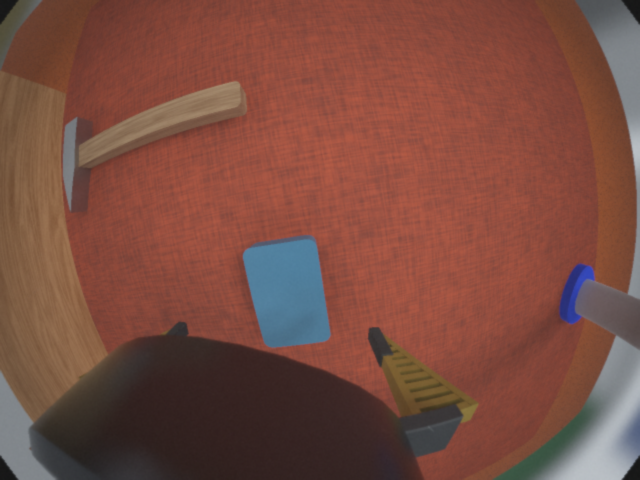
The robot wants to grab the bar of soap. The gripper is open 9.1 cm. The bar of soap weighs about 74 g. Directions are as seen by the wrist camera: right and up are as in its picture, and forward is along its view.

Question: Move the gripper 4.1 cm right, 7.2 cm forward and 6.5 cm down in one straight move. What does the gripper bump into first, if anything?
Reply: Nothing

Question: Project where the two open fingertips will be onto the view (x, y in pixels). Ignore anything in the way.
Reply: [287, 373] and [393, 367]

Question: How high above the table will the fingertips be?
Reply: 2.0 cm

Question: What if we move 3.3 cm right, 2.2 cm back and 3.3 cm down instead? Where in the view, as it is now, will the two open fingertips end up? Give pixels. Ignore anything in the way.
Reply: [241, 415] and [438, 402]

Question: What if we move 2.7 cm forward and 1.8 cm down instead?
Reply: [212, 339] and [358, 343]
